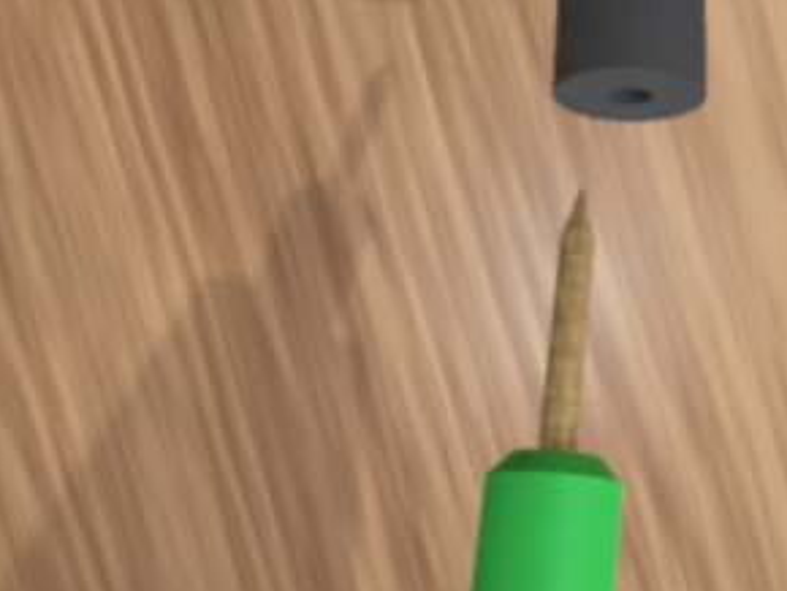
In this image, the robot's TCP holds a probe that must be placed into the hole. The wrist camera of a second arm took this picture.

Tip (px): (582, 189)
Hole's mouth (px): (629, 96)
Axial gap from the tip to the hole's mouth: 2.5 mm
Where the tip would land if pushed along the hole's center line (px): (583, 163)

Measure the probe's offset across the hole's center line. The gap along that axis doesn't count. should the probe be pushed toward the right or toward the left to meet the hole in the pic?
toward the right

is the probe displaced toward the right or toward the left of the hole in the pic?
toward the left

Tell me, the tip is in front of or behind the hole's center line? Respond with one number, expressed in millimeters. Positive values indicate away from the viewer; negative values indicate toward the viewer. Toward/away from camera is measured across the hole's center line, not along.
19.2

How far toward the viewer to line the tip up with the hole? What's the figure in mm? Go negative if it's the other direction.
19.2

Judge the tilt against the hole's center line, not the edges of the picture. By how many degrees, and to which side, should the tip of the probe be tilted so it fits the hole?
4° to the left

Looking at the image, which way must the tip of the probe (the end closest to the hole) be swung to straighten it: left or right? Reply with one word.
left

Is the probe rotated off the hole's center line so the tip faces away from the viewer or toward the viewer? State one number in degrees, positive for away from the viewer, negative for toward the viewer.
2
